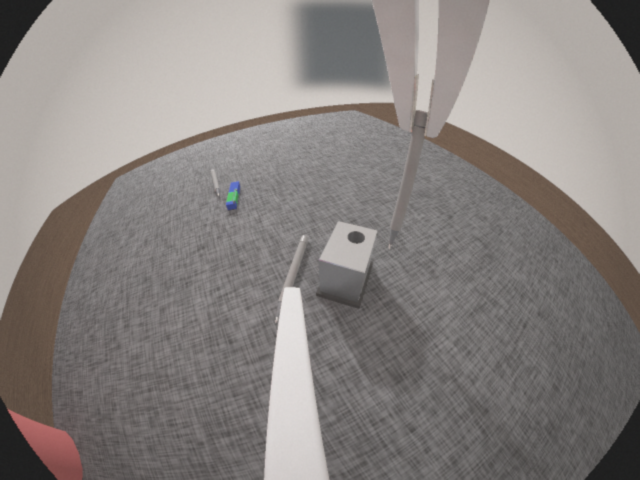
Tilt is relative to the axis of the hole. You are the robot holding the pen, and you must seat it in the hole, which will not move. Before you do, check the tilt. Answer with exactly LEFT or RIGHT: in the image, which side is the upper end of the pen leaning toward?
RIGHT
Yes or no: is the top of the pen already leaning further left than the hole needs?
no
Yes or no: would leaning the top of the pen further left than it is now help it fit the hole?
yes
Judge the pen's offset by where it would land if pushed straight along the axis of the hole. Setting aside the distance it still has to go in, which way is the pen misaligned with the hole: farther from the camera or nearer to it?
Nearer
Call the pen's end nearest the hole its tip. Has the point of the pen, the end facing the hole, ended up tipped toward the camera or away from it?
Toward the camera
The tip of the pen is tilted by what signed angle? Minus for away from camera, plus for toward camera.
+10.3°
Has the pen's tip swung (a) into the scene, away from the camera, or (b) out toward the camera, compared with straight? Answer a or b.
b
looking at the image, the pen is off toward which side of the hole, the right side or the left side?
the right side
